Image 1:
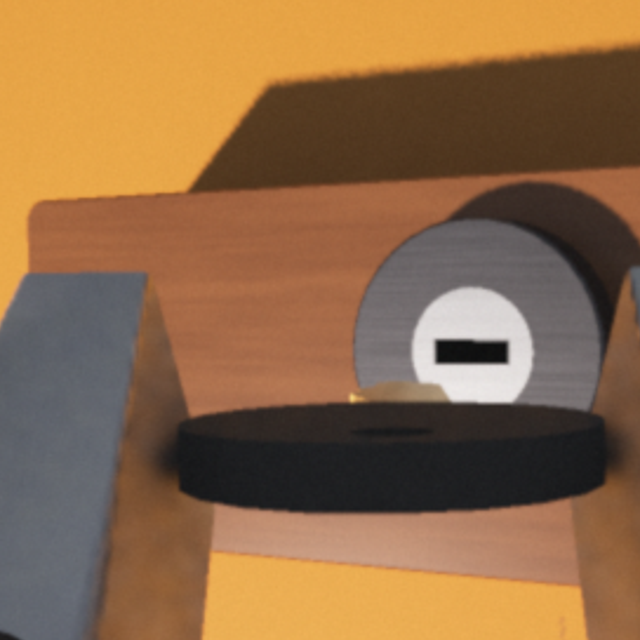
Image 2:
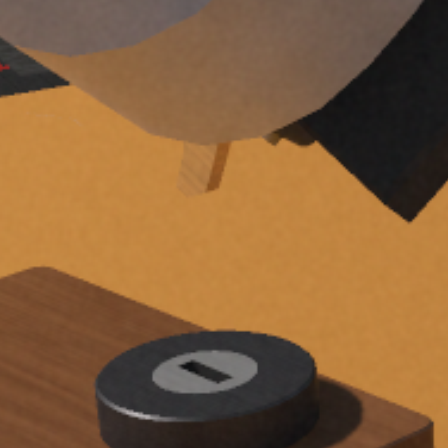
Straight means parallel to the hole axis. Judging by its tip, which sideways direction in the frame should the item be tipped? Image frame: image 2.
Right
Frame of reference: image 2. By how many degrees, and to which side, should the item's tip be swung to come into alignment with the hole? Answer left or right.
15 degrees, right
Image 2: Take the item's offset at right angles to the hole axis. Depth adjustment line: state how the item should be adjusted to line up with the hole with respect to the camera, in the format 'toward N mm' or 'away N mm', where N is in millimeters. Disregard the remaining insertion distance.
away 3.8 mm
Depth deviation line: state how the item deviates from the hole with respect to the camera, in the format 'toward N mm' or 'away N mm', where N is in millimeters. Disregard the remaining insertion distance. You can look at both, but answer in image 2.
toward 3.8 mm
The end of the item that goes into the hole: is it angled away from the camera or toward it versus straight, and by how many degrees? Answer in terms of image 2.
Away from the camera, 21°
